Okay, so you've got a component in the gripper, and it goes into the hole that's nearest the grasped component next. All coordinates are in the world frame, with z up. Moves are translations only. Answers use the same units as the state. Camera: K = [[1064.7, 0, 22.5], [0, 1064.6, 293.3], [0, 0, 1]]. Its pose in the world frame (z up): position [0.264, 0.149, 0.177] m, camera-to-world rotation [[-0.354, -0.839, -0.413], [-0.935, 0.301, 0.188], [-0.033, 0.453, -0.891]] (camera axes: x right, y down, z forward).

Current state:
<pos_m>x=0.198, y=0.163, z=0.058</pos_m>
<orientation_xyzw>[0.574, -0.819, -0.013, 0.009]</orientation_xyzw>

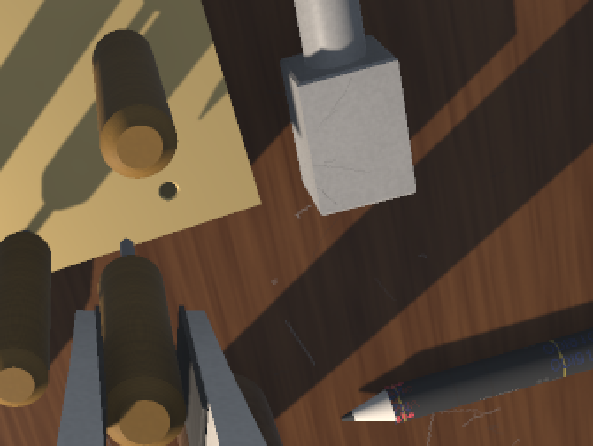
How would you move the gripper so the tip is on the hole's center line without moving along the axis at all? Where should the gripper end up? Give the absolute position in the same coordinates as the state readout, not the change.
x=0.199, y=0.154, z=0.058
